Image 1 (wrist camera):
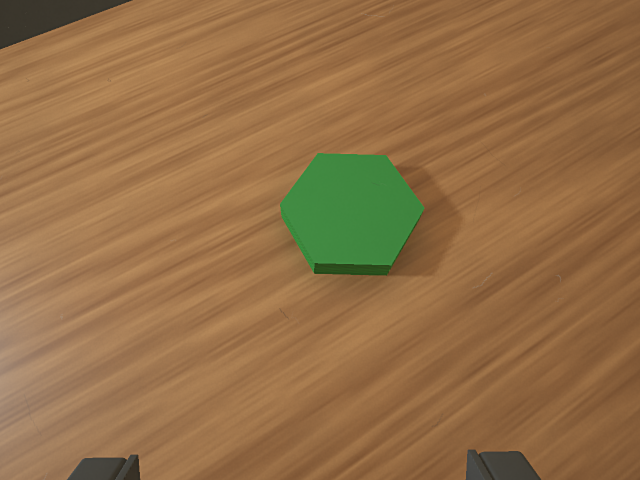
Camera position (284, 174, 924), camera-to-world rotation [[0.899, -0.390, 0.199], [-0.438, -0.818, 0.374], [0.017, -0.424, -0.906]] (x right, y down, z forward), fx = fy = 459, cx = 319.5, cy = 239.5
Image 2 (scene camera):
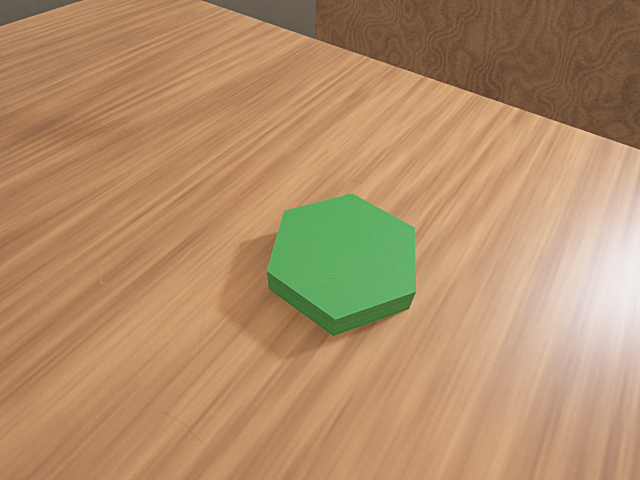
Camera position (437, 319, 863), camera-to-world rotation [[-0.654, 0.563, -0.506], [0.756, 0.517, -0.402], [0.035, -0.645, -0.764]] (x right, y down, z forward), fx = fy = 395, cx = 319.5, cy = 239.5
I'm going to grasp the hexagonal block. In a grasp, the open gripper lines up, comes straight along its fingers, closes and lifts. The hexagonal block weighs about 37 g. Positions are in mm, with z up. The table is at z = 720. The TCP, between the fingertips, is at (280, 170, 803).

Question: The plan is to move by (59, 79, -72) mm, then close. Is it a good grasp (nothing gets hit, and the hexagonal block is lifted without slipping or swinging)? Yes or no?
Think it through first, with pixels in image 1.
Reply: Open fingertips: (267, 237) and (430, 236)
Their height above the table: 11 mm
Way in: clear.
The fingers overlap it by 8 mm from their tips.
They meet a corner or a slope.
That's too steep for friction to hold.
Answer: No

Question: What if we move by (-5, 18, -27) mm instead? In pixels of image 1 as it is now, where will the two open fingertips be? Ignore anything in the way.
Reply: (136, 423) and (391, 420)

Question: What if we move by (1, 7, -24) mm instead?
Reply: (166, 451) and (431, 447)

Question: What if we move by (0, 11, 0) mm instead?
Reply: (127, 432) and (439, 427)

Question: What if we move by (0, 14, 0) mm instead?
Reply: (124, 422) and (434, 418)

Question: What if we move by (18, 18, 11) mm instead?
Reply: (175, 366) and (498, 363)
